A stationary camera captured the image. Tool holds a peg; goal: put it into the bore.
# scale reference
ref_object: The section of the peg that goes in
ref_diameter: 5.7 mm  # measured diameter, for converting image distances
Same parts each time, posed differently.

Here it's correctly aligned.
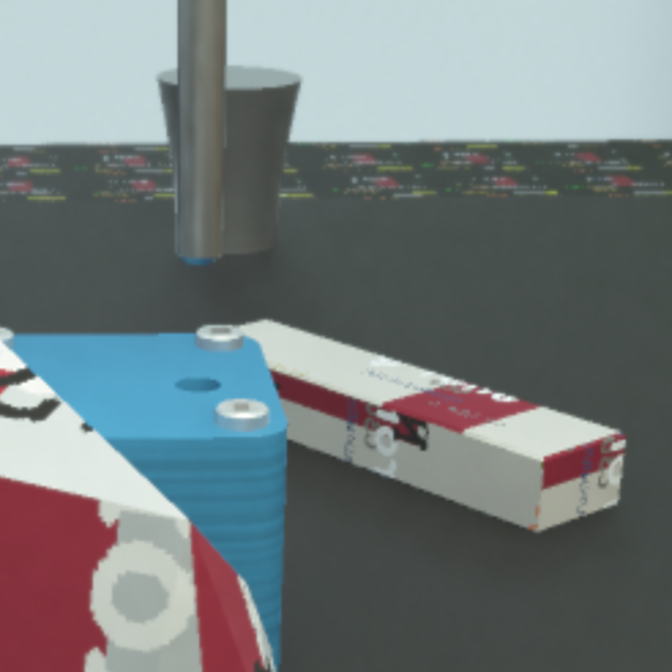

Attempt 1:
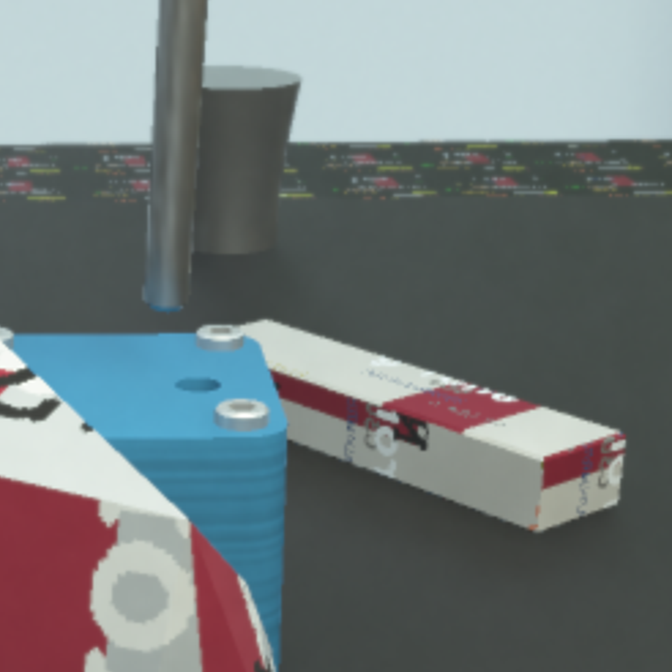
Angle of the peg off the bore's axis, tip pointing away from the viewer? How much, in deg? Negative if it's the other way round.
4
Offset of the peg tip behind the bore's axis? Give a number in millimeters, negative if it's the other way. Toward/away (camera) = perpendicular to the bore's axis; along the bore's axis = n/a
2.3

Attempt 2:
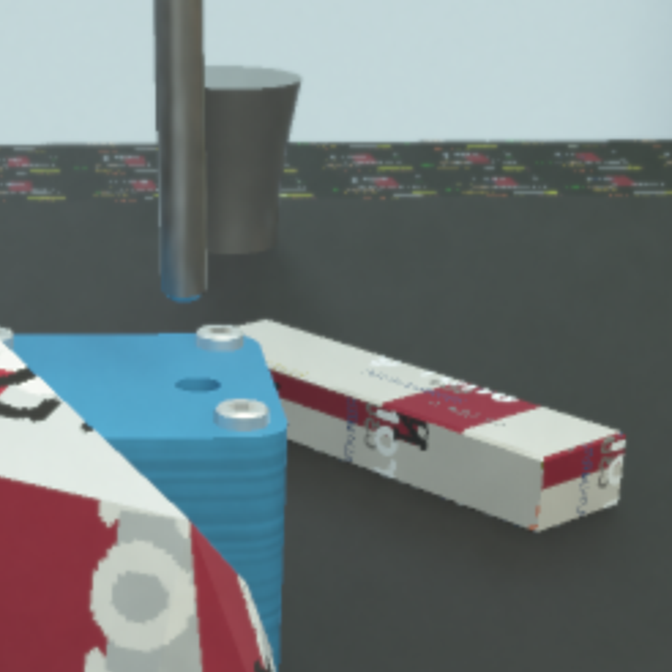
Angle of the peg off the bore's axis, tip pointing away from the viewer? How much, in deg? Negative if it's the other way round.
7
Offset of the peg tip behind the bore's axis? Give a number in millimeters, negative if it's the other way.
-2.8

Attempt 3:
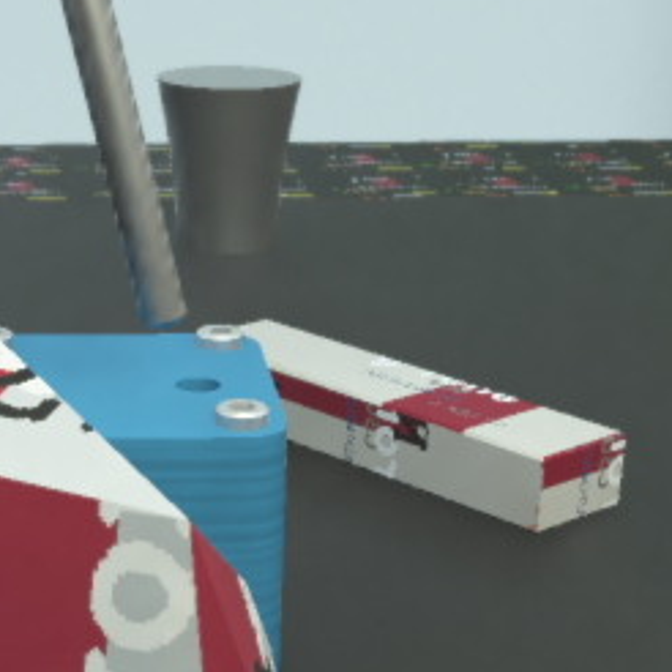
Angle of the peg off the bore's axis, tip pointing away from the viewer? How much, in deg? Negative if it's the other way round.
-2
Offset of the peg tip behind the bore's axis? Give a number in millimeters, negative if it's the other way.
-2.3

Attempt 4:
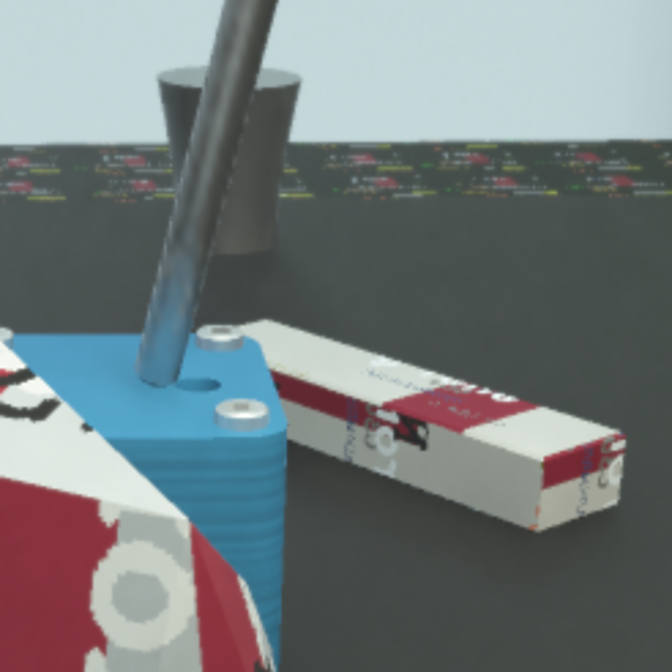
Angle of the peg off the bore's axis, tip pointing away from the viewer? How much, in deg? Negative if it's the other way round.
15
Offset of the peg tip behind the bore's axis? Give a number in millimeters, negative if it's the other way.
-1.1

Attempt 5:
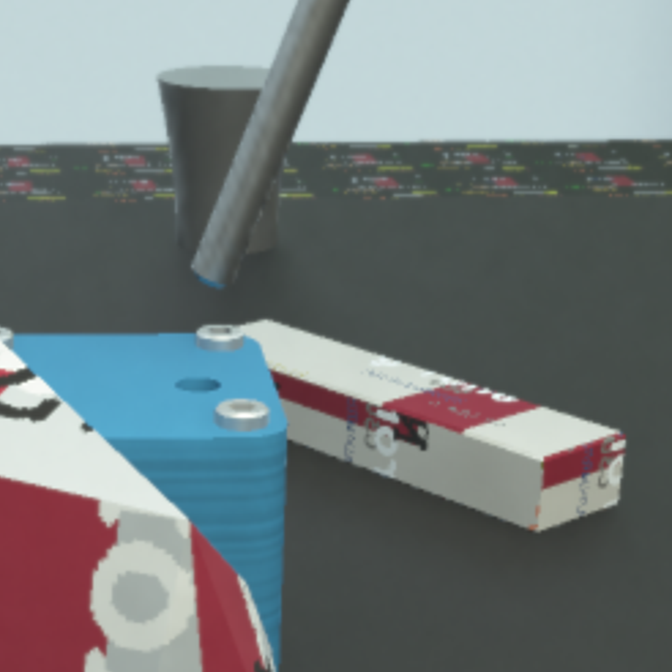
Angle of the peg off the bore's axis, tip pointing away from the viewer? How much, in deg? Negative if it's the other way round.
4
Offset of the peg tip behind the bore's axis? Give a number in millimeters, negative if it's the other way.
7.2

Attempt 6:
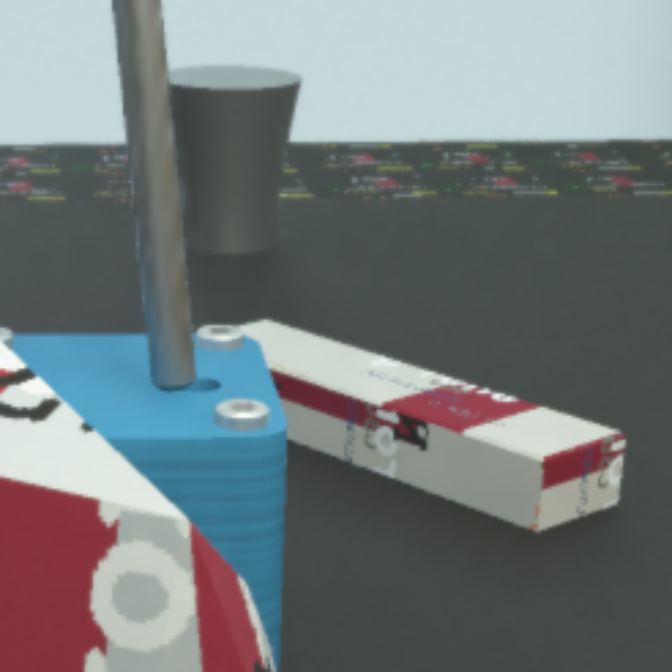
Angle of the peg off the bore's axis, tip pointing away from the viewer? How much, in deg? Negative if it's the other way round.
-1
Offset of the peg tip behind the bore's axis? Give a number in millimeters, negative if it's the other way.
-2.9

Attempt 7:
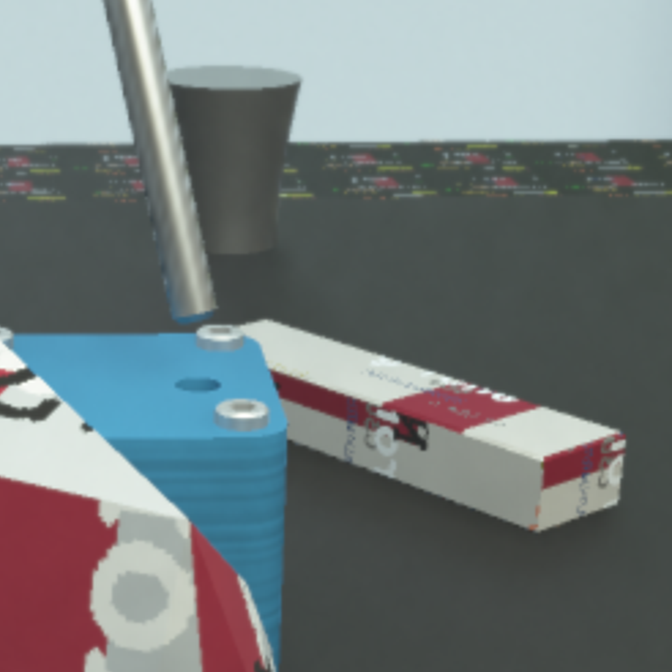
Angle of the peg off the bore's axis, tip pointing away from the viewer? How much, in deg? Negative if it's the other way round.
-11
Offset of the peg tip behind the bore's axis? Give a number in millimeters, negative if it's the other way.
-2.0
